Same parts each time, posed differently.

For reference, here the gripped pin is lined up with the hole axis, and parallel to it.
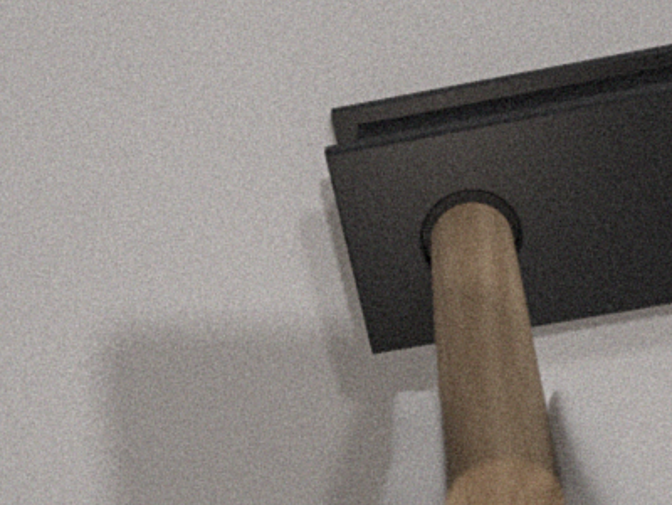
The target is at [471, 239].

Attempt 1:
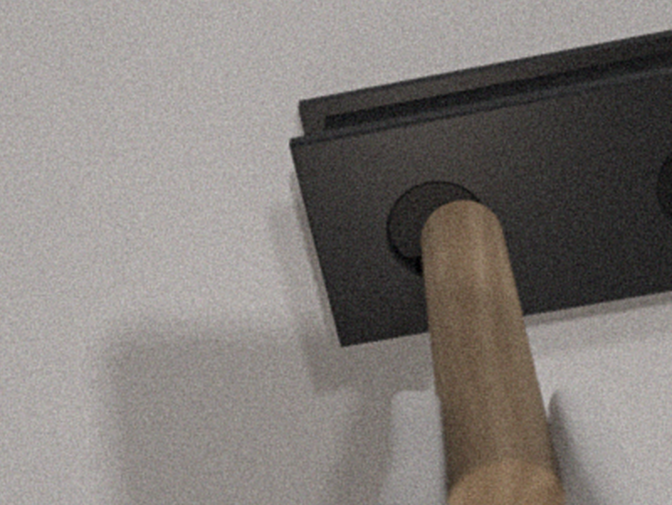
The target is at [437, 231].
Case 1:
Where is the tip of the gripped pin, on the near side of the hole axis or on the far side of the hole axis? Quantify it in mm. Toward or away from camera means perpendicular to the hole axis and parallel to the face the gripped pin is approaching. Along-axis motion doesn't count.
1.0 mm to the far side
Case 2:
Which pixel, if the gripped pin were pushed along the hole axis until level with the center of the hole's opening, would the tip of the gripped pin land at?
[461, 236]

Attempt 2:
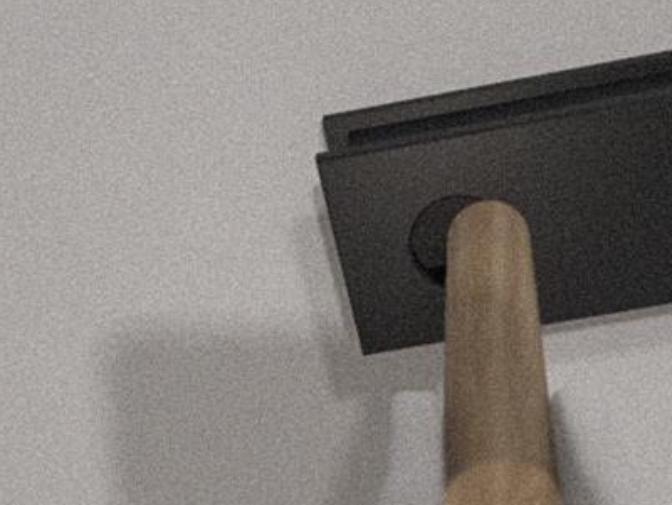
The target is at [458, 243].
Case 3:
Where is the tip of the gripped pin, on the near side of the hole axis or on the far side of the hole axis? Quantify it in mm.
1.8 mm to the near side
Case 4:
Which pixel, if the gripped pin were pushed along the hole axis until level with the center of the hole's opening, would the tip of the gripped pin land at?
[486, 227]

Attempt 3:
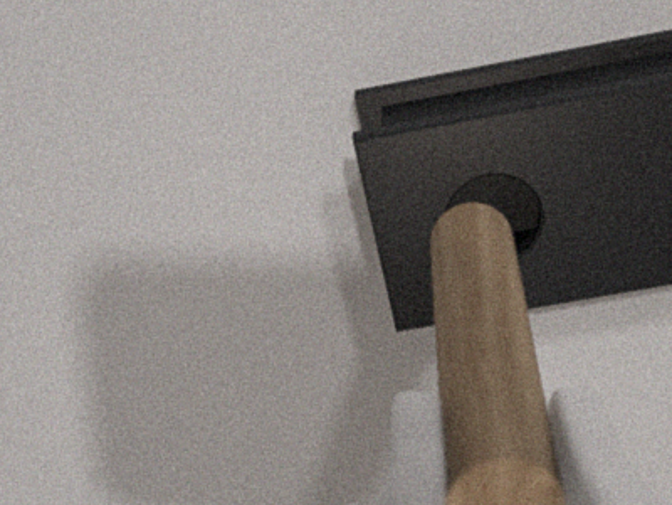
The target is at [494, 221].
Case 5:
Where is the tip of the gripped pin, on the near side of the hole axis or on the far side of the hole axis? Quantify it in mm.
0.6 mm to the near side
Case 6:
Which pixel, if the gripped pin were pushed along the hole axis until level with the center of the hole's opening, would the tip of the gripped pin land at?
[468, 221]

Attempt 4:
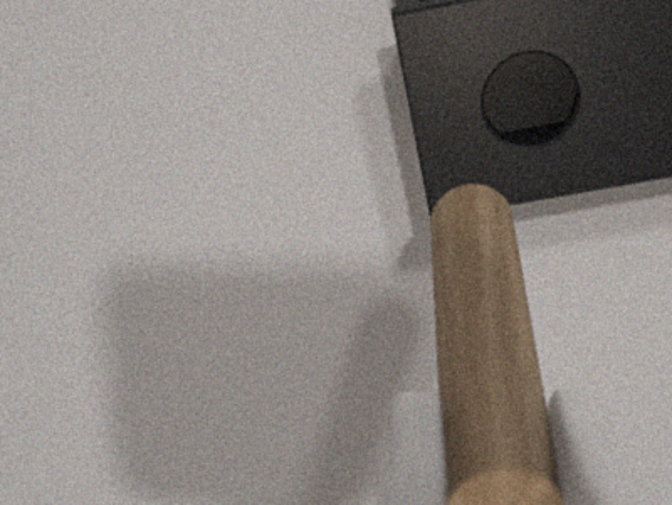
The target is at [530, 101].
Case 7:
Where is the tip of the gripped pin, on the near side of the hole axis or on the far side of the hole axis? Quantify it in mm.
7.9 mm to the far side
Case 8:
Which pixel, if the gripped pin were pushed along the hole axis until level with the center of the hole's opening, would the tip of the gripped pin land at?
[465, 170]

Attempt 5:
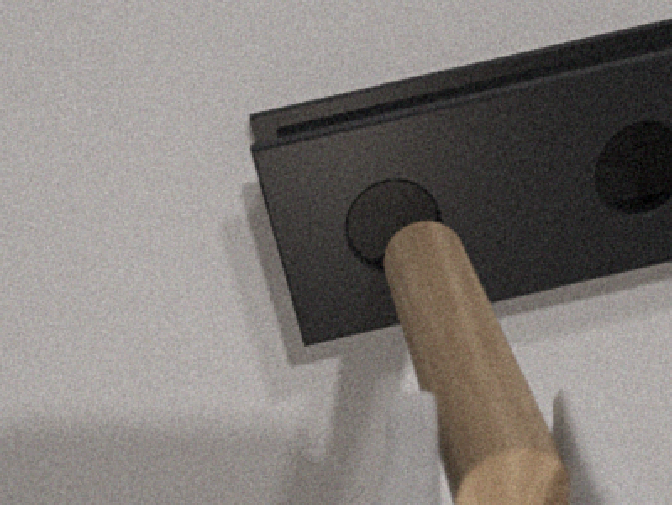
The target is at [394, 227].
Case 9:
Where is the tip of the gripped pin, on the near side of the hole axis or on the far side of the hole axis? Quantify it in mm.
2.0 mm to the far side
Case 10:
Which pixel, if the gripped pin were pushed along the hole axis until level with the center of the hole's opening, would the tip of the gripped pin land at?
[414, 234]

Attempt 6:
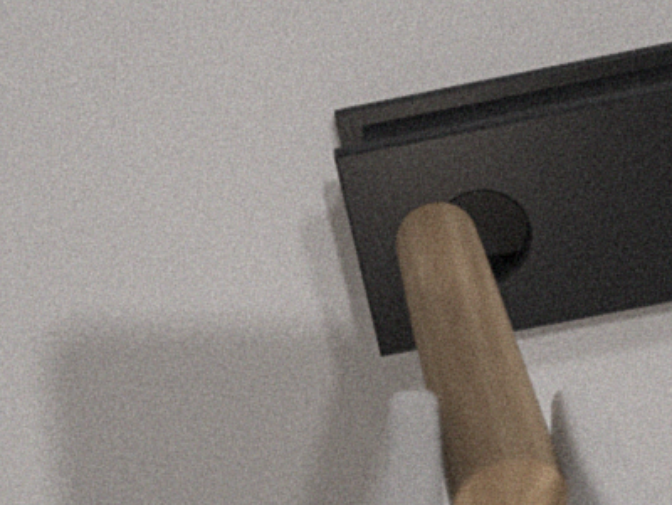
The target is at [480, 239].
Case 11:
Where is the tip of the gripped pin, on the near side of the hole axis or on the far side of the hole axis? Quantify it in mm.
1.2 mm to the near side
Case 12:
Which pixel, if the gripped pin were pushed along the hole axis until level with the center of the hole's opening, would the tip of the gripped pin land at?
[436, 240]

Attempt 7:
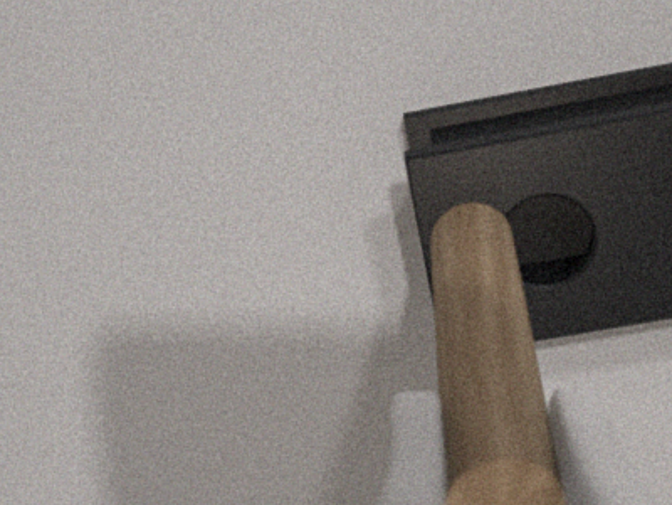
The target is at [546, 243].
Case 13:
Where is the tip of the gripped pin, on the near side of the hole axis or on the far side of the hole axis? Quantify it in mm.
3.1 mm to the near side
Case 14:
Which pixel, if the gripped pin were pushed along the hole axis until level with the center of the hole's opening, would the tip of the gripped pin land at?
[471, 237]
